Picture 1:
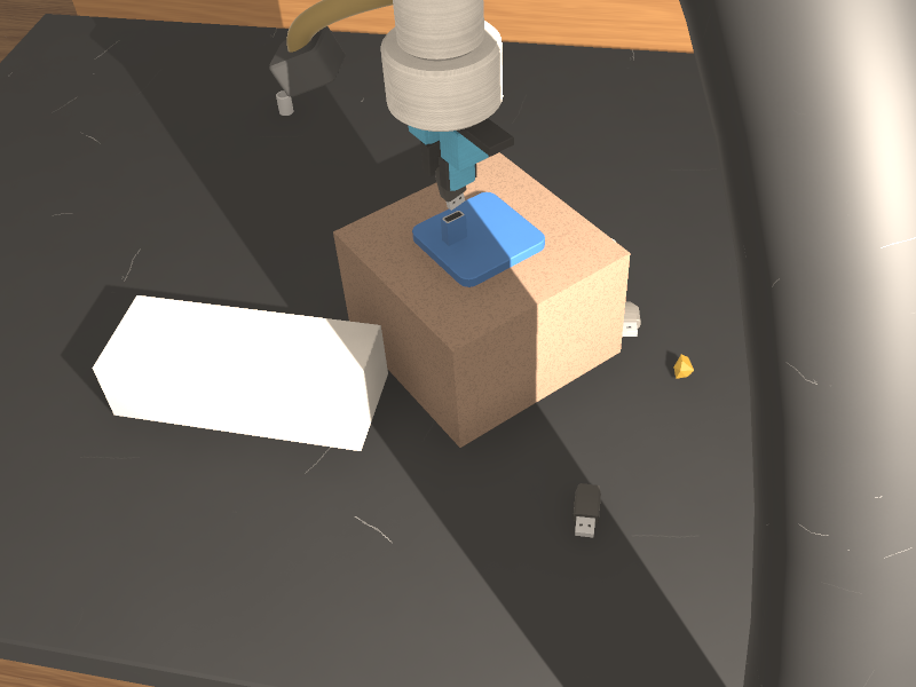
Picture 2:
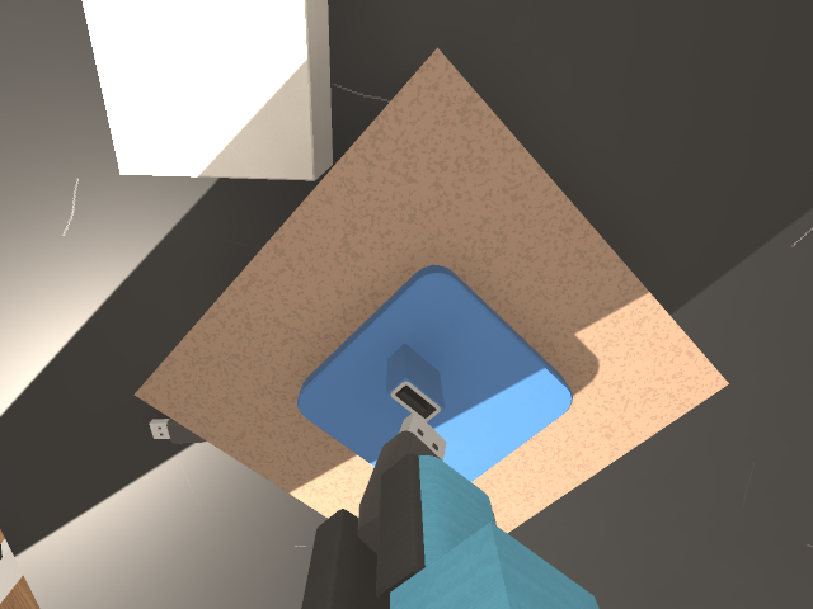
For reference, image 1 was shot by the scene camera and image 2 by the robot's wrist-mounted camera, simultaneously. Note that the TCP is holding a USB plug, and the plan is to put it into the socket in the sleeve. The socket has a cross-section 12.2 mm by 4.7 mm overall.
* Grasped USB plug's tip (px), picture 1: (456, 204)
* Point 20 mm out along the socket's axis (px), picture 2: (418, 453)
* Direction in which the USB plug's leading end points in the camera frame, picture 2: [0.20, -0.33, 0.92]
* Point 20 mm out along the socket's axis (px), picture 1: (451, 193)
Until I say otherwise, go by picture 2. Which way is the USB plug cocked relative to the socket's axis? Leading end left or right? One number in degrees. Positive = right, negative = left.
12
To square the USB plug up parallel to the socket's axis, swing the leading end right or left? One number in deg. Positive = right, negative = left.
-12
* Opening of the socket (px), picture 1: (453, 216)
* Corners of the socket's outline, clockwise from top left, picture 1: (443, 218), (458, 211), (462, 214), (447, 222)
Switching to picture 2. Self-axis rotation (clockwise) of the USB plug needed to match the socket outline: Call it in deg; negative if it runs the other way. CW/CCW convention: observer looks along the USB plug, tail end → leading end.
1
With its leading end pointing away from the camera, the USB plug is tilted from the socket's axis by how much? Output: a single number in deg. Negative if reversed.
5
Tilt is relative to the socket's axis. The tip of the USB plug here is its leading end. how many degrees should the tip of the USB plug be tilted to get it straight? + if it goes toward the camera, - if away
+5°
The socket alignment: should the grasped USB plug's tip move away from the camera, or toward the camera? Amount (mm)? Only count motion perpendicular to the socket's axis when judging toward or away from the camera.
2.4 mm toward
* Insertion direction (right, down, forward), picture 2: [-0.02, -0.41, 0.91]
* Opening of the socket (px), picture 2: (415, 402)
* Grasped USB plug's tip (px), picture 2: (425, 430)
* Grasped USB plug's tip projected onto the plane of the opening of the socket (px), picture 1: (457, 214)
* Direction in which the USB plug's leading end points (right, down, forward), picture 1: [0.16, 0.52, 0.84]
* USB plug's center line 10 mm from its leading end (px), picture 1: (453, 194)
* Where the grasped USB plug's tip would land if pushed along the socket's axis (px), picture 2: (423, 408)
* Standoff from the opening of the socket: 9.4 mm
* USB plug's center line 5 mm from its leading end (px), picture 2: (422, 442)
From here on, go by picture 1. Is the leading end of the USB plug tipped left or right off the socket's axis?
Right
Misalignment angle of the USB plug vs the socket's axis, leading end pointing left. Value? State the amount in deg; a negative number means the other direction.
-7
